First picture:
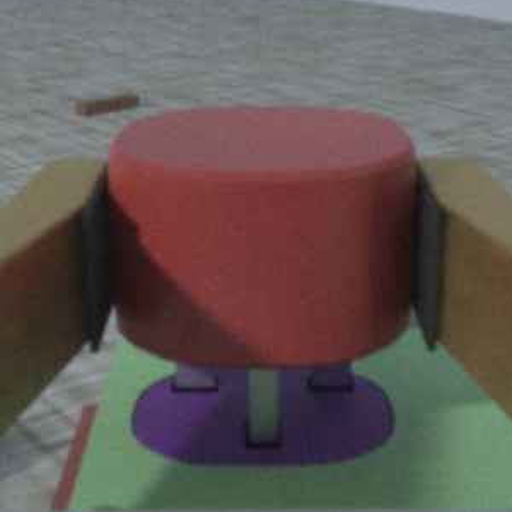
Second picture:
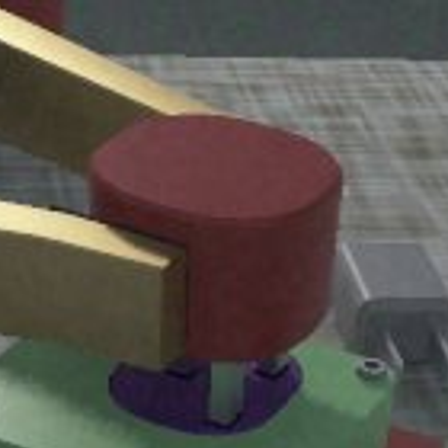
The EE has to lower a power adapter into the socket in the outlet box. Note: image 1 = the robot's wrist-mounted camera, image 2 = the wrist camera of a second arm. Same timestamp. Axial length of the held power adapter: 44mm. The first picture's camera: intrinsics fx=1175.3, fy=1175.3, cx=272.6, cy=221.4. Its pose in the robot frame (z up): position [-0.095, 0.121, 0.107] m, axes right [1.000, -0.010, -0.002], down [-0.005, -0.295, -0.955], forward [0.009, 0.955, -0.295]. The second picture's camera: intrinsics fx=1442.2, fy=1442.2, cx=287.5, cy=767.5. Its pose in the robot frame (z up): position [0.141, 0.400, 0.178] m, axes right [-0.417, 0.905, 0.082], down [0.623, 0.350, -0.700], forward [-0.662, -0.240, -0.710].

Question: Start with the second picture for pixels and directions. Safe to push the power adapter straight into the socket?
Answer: Yes. It's lined up and straight, so slide it straight in.
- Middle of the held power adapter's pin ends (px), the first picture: (263, 409)
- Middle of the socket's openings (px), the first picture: (262, 410)
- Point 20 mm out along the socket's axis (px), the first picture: (262, 290)
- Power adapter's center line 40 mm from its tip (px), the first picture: (262, 160)
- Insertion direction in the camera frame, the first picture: [0.00, 0.96, 0.30]
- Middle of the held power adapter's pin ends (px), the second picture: (207, 378)
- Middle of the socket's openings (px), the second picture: (207, 379)
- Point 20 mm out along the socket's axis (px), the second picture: (211, 286)
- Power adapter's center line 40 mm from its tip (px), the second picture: (217, 183)
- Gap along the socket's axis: 0.2 mm
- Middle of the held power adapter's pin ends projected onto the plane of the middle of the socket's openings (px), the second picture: (207, 379)
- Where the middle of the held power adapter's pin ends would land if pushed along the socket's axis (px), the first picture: (263, 410)

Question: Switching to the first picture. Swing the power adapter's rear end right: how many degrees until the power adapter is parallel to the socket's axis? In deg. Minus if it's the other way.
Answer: 0
